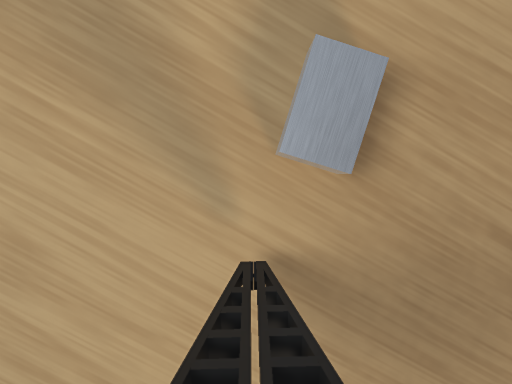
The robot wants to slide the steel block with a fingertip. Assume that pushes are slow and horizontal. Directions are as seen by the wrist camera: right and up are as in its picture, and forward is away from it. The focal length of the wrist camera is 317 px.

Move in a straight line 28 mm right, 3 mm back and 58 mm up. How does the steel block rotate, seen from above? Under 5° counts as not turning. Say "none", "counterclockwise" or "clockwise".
none
